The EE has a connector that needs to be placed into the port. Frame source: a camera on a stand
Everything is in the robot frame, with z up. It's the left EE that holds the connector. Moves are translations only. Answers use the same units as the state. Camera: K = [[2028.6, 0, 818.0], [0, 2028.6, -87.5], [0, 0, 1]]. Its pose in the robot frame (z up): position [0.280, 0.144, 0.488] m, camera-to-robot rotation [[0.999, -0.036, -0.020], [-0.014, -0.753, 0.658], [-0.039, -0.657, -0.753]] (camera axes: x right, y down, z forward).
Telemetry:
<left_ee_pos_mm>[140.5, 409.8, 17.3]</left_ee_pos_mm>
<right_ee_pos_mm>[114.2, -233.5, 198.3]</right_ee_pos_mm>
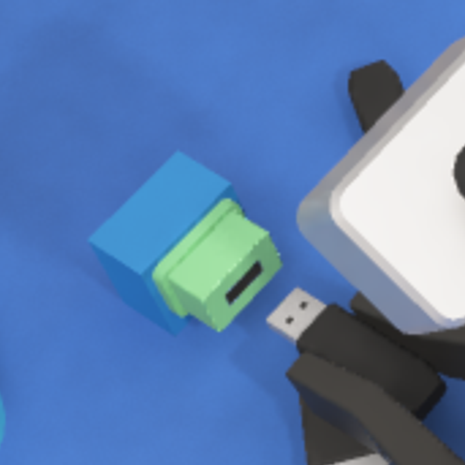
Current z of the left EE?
17.3 mm
